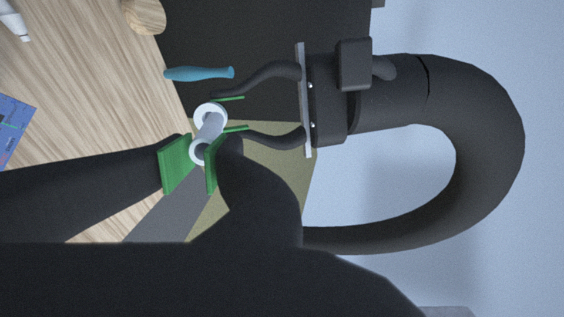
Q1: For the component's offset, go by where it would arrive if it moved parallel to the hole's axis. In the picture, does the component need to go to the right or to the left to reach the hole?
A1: It needs to go to the left.
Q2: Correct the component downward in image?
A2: Yes
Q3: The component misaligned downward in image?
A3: No
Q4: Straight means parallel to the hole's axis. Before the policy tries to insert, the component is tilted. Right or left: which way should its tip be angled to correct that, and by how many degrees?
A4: Right, 5 degrees
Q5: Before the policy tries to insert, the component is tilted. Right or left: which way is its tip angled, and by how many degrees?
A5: Left, 5 degrees
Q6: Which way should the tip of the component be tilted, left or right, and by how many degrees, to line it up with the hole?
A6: Right, 5 degrees
